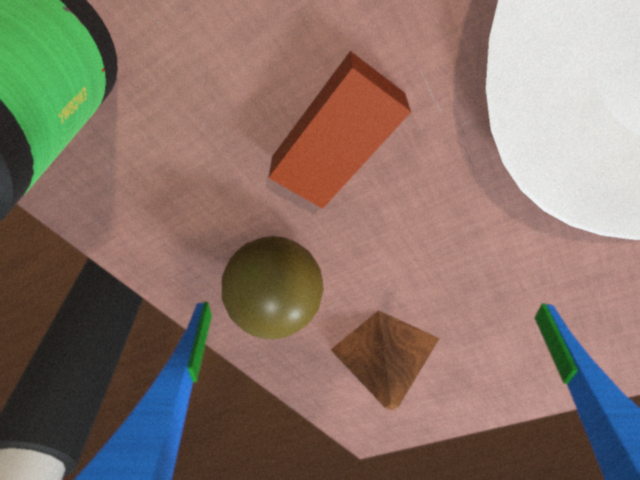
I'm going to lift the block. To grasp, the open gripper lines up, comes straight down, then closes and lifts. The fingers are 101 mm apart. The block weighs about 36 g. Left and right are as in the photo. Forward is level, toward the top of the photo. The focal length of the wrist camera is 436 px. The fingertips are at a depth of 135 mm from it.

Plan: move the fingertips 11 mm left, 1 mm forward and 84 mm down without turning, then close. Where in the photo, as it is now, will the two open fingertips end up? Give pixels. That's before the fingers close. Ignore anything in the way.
(221, 159) and (445, 160)

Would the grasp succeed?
No

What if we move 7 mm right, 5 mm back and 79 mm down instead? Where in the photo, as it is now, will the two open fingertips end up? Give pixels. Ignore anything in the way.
(260, 177) and (485, 178)

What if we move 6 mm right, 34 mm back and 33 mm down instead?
(253, 298) and (495, 299)

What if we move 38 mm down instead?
(229, 228) and (500, 229)

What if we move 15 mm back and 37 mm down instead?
(234, 257) and (490, 258)

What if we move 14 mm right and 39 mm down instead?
(267, 227) and (537, 228)

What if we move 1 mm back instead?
(211, 311) and (535, 312)

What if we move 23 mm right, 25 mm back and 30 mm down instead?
(293, 289) and (547, 291)
